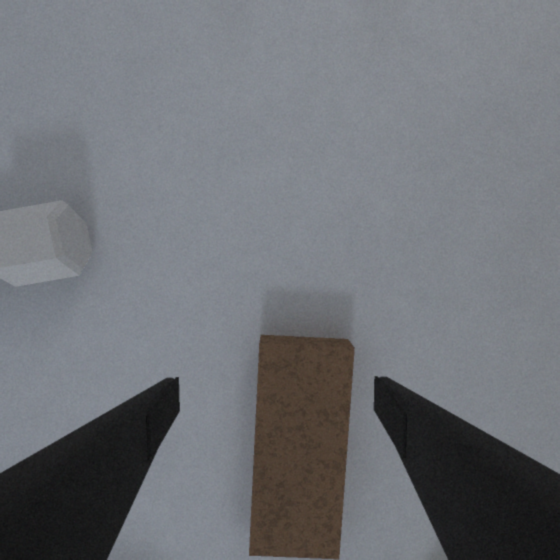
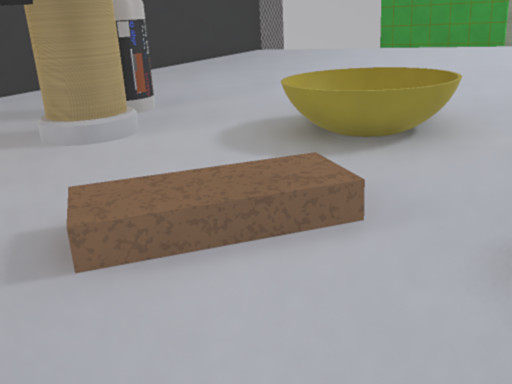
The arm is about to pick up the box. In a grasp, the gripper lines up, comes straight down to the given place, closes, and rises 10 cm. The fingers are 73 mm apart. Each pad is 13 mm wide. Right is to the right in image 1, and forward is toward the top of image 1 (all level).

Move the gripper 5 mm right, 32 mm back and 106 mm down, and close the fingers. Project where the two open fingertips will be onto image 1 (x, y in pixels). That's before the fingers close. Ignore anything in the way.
(228, 376) and (338, 376)

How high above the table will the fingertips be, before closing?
5 mm

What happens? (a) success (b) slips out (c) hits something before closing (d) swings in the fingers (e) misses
c

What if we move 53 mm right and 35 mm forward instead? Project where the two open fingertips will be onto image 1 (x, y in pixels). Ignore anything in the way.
(321, 301) and (518, 300)

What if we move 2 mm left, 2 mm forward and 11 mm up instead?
(165, 400) and (375, 399)

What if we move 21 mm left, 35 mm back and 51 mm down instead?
(166, 421) and (307, 420)

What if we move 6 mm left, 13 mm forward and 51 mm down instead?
(193, 329) and (337, 329)

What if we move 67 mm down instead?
(210, 346) and (342, 345)

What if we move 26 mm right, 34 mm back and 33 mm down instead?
(254, 435) and (409, 434)

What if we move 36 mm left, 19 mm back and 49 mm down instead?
(134, 393) and (278, 392)

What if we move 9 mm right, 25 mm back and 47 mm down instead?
(223, 405) and (367, 404)
